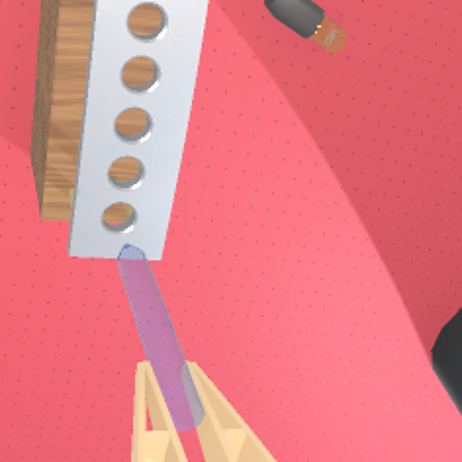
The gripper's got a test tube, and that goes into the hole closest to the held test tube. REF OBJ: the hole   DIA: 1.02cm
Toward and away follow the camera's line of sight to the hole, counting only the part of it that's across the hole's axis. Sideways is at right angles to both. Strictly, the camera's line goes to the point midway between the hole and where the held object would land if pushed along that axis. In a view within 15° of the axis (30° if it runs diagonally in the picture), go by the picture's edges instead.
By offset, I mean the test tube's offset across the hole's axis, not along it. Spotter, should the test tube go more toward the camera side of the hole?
Yes

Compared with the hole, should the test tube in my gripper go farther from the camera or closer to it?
It should go closer to the camera.

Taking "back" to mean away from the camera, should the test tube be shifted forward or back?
forward

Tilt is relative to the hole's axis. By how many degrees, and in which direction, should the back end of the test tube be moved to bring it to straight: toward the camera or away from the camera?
3°, away from the camera
